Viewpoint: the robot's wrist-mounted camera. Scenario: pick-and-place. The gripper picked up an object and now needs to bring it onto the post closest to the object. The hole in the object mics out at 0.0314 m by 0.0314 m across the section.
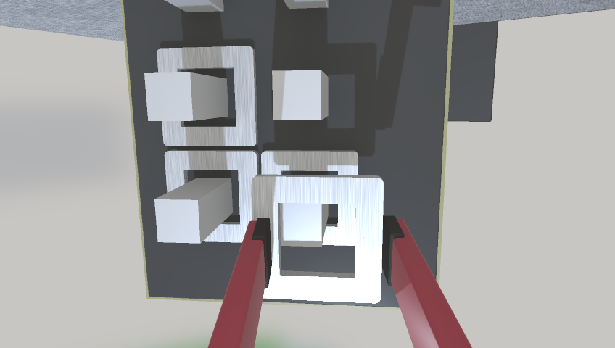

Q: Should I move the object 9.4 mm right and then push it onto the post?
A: Not yet. That move goes the wrong way. Shift the object 9.4 mm left. Then slide it straight on.

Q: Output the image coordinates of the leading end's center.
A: (317, 236)

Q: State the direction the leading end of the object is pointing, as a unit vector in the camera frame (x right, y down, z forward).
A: [0.11, -0.18, 0.98]

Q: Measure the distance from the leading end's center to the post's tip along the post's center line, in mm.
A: 7.7 mm

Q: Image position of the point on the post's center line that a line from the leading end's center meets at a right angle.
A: (296, 229)

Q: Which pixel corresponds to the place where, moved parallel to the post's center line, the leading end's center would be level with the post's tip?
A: (319, 230)
